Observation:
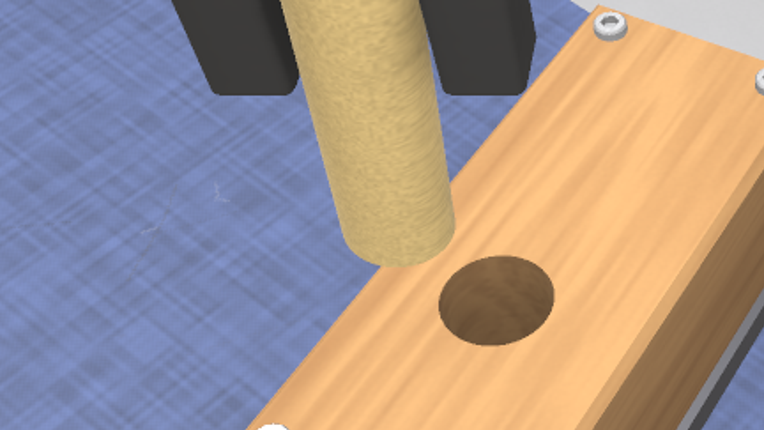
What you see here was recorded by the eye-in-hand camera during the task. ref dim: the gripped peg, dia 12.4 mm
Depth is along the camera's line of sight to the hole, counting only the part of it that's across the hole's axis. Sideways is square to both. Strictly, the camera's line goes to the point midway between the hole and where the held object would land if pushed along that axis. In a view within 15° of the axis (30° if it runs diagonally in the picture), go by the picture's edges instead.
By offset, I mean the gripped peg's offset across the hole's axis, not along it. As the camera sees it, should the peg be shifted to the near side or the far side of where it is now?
the far side
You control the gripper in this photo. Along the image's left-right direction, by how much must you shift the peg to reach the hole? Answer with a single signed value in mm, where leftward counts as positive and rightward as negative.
-8.1 mm
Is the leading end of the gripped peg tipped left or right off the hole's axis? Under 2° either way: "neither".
left
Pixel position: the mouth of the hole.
[496, 299]
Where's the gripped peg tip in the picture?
[399, 225]
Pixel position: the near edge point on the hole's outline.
[511, 343]
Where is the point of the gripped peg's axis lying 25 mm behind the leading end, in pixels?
[362, 49]
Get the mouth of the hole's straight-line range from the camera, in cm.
16.8 cm
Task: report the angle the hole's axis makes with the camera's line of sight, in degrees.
40°
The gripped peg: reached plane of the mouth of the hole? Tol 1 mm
no
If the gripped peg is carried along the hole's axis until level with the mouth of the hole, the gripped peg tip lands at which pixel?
[435, 324]
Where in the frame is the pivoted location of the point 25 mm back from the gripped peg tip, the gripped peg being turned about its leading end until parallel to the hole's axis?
[333, 48]
